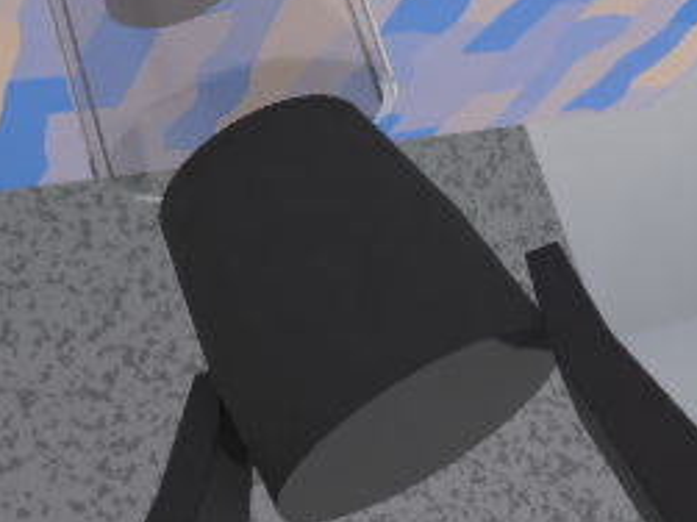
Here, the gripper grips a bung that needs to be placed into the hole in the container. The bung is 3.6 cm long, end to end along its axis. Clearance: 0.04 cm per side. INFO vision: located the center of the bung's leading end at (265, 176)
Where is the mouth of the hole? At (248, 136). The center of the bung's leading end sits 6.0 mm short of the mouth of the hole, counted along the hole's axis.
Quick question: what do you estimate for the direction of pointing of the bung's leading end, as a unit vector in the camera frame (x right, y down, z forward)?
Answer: [-0.51, -0.76, 0.39]
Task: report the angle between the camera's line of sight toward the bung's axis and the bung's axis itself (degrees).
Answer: 60.1°
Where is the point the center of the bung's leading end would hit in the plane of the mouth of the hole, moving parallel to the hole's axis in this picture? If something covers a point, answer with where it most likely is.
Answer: (251, 130)
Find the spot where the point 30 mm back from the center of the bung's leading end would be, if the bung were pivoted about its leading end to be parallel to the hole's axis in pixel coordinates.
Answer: (340, 421)
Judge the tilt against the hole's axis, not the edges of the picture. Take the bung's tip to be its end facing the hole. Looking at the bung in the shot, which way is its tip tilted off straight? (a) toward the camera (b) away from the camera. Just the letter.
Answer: b
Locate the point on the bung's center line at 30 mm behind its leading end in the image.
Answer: (394, 383)
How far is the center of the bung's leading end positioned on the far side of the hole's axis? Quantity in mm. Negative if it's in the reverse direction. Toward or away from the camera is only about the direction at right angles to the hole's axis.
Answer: -1.5
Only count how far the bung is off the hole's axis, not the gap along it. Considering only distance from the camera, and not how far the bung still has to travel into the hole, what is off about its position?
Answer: It is too close to the camera
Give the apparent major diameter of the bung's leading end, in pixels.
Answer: 230 px
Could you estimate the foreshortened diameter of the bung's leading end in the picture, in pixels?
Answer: 116 px
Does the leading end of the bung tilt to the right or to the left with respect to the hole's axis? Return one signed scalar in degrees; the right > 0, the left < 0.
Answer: -12.8
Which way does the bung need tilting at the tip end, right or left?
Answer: Right
